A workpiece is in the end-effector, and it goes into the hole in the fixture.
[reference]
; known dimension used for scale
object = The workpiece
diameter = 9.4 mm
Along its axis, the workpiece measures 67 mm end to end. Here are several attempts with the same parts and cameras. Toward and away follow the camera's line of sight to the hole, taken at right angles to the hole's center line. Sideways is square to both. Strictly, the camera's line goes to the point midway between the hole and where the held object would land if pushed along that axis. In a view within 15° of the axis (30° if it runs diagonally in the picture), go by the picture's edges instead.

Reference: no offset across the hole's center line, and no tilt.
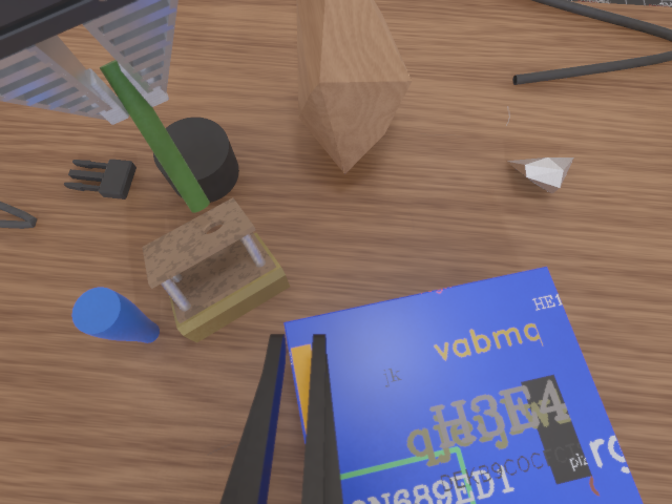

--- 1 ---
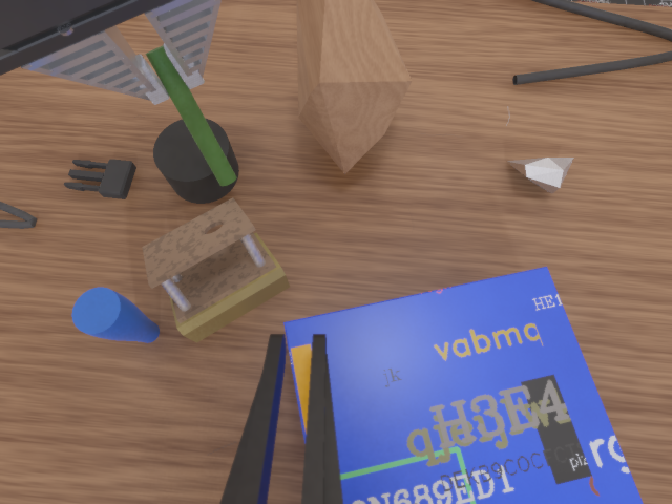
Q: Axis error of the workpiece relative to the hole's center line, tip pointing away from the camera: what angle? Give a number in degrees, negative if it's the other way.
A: 0
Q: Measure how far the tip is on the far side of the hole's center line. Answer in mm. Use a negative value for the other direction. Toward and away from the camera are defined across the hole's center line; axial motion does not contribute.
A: 22
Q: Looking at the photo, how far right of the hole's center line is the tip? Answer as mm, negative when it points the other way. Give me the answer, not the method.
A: 18
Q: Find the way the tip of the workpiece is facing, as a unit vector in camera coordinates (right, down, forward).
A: [0.33, 0.75, 0.57]

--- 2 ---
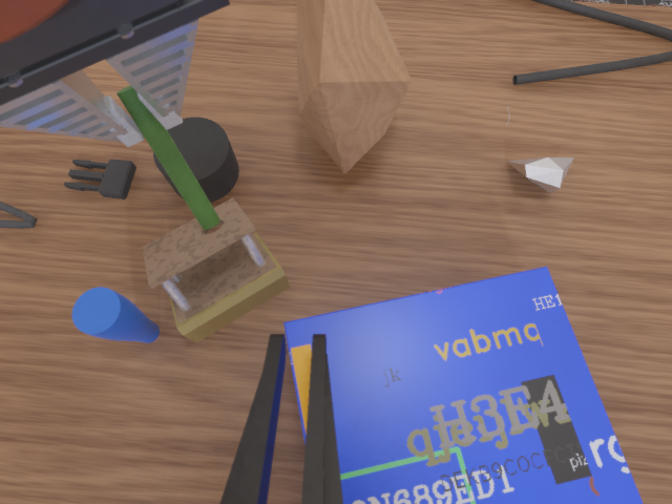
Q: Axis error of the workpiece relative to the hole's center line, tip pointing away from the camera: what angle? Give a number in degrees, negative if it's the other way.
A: 0
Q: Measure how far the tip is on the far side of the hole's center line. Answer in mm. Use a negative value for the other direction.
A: 0
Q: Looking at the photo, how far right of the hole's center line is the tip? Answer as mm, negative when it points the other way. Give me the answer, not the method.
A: 0
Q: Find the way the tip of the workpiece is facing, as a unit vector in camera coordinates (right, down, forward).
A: [0.32, 0.75, 0.57]

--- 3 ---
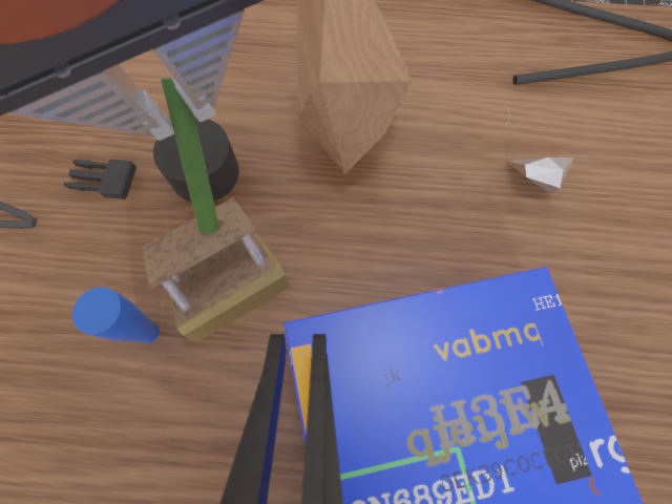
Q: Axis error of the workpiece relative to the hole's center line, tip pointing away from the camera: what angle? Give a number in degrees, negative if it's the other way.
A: -1
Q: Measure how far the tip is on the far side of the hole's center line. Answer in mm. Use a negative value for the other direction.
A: -5
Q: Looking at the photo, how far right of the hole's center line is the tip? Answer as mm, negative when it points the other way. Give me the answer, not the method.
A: -2
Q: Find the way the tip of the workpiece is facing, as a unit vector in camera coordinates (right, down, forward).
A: [0.08, 0.88, 0.47]

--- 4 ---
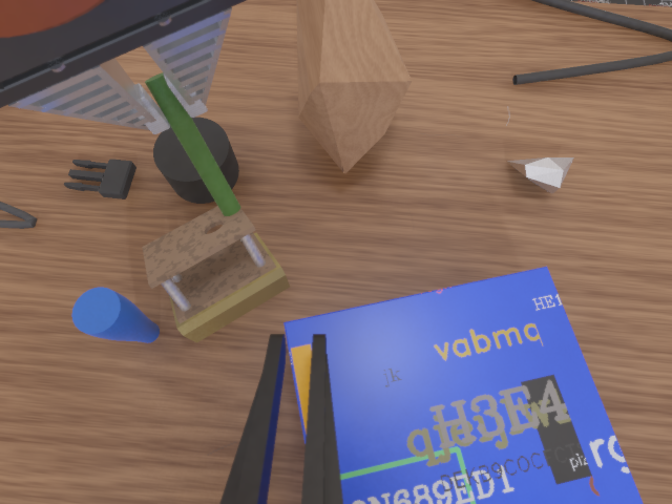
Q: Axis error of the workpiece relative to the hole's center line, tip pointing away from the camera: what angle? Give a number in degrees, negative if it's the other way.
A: 1
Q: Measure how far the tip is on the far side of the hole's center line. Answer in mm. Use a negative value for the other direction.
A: 4
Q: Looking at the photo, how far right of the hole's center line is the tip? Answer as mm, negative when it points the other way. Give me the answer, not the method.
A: 12
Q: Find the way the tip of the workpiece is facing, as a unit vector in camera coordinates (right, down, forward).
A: [0.32, 0.75, 0.58]

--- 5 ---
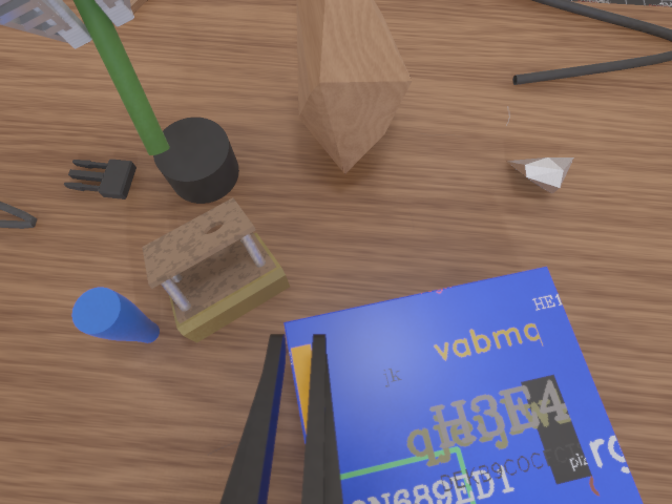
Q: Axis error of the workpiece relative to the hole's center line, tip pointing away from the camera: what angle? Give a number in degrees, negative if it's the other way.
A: -1
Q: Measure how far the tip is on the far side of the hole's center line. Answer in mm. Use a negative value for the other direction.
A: 6
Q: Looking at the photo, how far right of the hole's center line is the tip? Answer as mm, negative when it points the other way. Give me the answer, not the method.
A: -2
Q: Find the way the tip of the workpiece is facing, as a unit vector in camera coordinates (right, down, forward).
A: [0.23, 0.82, 0.53]

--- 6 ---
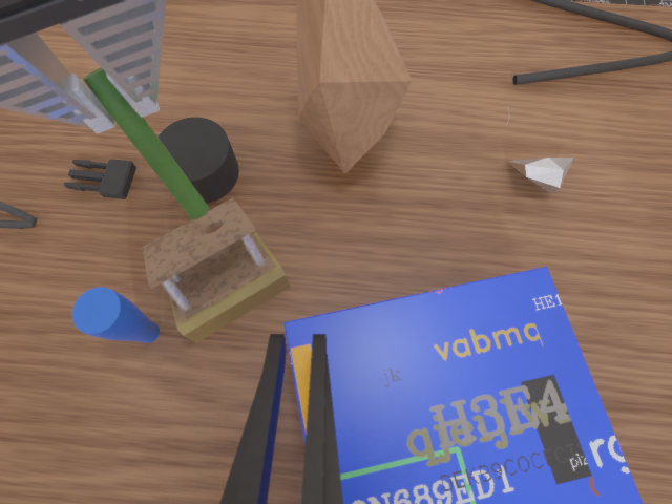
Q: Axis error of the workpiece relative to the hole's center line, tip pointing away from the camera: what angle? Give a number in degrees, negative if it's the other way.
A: 3
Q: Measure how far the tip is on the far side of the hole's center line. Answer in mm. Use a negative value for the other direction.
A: -7
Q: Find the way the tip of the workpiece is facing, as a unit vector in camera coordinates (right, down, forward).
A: [0.36, 0.69, 0.63]

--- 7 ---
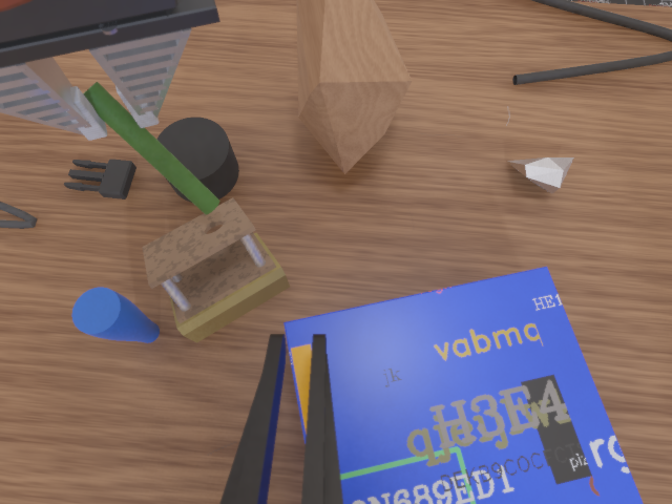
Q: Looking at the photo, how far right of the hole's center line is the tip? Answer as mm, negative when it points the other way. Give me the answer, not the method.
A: 4
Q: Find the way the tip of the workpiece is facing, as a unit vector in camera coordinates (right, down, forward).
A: [0.55, 0.61, 0.57]
